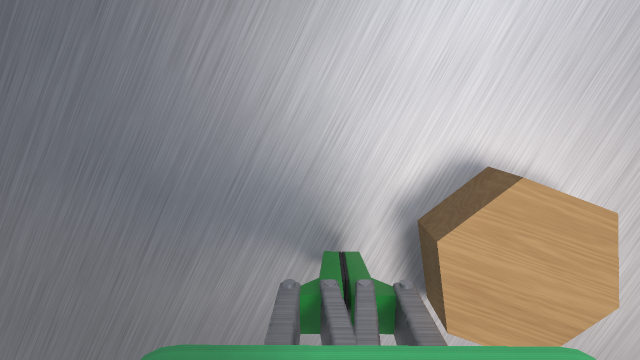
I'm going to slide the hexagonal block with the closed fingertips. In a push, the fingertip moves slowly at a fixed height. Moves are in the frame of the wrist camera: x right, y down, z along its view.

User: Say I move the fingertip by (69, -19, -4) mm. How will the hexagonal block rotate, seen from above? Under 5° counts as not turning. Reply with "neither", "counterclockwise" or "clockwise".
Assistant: clockwise

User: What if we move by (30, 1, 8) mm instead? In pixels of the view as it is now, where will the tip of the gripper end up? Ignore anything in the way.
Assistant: (400, 264)
